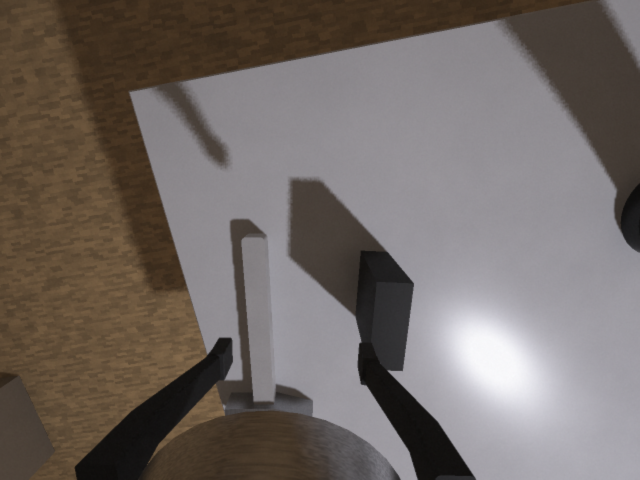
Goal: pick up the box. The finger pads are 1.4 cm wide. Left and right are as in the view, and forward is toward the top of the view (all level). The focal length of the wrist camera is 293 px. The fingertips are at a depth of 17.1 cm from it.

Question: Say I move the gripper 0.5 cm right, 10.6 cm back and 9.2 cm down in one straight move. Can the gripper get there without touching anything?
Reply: Yes

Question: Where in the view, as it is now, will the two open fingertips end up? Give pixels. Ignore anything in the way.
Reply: (273, 390) and (348, 393)

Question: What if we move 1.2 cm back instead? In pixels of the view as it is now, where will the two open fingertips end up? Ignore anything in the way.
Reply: (234, 367) and (358, 371)

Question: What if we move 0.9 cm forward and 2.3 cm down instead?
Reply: (242, 316) and (353, 320)

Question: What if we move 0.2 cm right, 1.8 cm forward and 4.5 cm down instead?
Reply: (252, 290) and (353, 294)

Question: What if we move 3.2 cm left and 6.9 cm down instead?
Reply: (218, 299) and (308, 302)

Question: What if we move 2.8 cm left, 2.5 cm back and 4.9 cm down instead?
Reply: (217, 341) and (312, 344)

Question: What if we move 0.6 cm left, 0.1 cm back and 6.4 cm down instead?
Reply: (248, 303) and (340, 306)

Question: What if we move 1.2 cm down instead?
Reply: (238, 338) and (355, 342)
